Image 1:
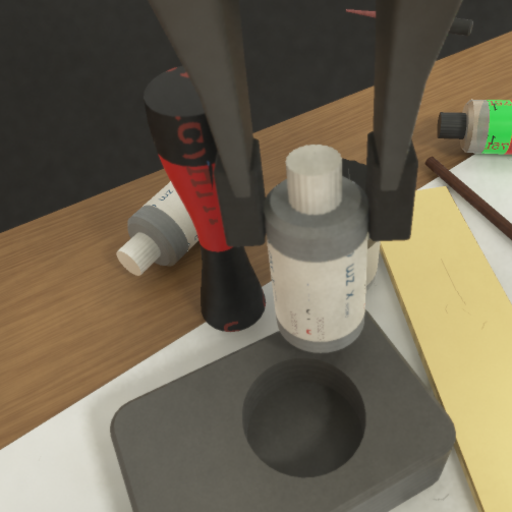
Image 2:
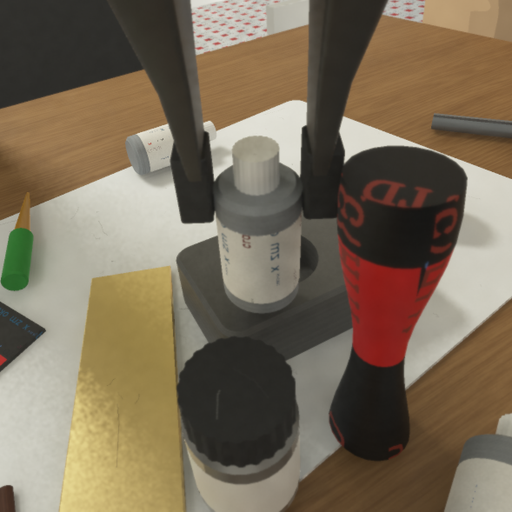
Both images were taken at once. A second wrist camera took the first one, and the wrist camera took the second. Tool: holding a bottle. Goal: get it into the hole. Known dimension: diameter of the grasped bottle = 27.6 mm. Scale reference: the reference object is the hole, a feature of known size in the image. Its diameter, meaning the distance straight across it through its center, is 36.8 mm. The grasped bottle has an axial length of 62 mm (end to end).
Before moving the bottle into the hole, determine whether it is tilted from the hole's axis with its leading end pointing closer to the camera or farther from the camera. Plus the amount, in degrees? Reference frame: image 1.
closer, 5.6°
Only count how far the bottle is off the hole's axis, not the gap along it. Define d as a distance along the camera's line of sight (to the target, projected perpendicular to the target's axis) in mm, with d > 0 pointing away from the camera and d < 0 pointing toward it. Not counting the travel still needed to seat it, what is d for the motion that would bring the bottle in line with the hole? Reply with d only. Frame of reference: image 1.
-26.3
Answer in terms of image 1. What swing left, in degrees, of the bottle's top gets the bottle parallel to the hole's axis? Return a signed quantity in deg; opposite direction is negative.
-1.3
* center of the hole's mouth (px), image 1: (303, 413)
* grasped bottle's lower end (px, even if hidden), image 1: (320, 320)
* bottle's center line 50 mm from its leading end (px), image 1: (315, 197)
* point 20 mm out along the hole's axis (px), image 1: (301, 380)
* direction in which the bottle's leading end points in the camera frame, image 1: [0.10, 0.76, 0.64]
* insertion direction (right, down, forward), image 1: [0.08, 0.70, 0.71]
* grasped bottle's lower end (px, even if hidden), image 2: (261, 285)
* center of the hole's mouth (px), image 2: (274, 256)
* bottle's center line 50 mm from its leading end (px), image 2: (256, 180)
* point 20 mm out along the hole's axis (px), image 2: (272, 219)
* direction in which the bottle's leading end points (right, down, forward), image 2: [0.10, 0.76, 0.64]
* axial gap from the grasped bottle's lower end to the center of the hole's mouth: 9.3 mm
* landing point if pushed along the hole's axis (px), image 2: (262, 303)
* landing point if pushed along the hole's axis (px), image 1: (320, 336)
